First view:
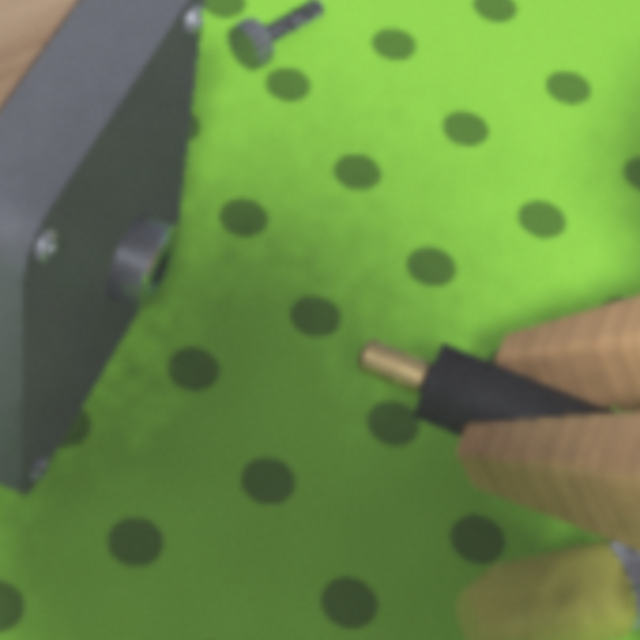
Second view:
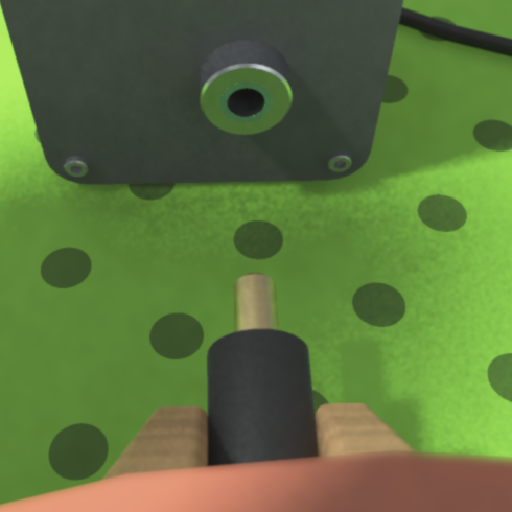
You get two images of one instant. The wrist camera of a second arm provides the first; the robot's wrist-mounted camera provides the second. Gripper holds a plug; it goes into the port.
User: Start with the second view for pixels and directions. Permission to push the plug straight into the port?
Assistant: Yes. It's lined up and straight, so push it straight in.
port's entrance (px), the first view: [160, 270]
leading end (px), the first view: [361, 352]
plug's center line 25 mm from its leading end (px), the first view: [515, 415]
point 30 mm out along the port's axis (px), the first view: [336, 342]
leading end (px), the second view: [254, 280]
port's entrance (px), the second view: [246, 102]
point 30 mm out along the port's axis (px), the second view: [253, 255]
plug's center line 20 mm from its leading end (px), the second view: [261, 423]
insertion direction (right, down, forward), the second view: [-0.01, -0.82, 0.57]
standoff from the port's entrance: 34.2 mm
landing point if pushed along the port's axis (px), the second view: [245, 102]
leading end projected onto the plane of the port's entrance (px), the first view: [160, 269]
